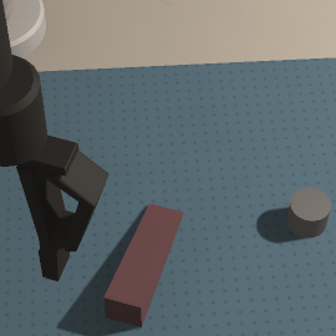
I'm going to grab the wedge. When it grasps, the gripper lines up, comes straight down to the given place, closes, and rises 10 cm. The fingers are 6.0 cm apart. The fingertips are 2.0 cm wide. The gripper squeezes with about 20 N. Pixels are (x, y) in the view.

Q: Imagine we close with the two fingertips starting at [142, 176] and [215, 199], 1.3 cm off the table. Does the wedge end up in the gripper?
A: No
